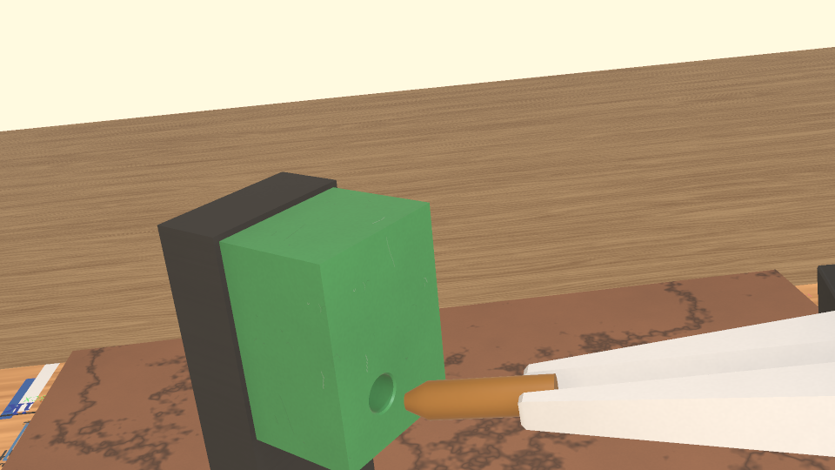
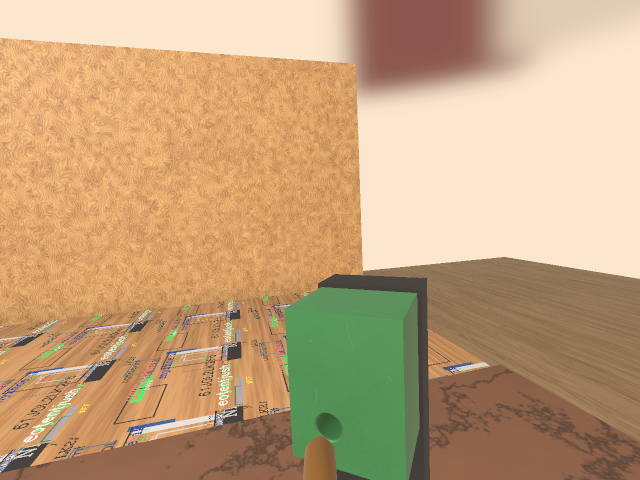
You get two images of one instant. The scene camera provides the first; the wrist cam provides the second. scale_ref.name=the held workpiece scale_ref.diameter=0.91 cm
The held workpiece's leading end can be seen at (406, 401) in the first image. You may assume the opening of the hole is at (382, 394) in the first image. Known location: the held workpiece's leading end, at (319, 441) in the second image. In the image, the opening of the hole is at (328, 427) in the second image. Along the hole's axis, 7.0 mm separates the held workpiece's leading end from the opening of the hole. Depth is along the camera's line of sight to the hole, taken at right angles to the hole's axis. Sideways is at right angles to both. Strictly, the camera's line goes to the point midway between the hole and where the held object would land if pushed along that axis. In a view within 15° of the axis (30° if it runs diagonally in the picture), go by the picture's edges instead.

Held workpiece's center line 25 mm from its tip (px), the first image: (513, 396)
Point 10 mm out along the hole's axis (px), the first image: (416, 405)
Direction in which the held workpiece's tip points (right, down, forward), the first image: [-0.96, 0.10, 0.25]
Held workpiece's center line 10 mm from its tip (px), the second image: (319, 463)
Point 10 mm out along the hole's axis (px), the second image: (316, 448)
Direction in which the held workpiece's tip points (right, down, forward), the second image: [0.00, 0.00, 1.00]
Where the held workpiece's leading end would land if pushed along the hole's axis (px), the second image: (328, 427)
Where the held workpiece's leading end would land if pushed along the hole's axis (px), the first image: (382, 393)
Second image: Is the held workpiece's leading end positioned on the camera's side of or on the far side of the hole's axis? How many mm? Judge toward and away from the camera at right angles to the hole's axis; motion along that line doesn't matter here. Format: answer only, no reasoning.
0 mm
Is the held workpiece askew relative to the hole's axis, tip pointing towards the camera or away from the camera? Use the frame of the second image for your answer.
Away
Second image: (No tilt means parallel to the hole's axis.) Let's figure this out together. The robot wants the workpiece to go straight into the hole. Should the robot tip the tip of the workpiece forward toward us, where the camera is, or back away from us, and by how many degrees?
Forward toward us, 18 degrees.
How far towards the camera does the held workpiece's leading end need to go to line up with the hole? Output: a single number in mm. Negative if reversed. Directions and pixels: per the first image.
0
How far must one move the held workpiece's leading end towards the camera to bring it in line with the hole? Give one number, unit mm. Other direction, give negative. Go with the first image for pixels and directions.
0
